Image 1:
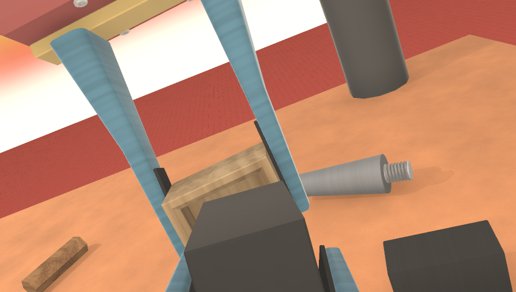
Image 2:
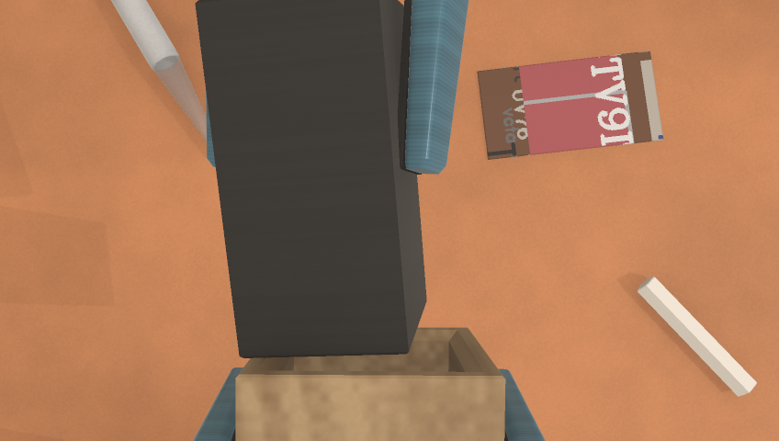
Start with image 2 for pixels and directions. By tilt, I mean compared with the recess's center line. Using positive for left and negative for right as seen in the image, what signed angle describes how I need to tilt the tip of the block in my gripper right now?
6°
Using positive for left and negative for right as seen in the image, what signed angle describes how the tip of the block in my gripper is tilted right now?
-6°
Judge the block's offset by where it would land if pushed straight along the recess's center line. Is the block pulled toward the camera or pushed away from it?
pushed
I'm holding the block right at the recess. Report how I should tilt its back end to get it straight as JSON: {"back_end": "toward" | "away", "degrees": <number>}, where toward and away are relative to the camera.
{"back_end": "away", "degrees": 8}
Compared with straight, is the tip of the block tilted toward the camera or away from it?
The tip is tilted 8° away from the camera.
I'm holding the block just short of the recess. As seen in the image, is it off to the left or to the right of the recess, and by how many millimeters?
To the left, 5.6 mm
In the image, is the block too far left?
Yes
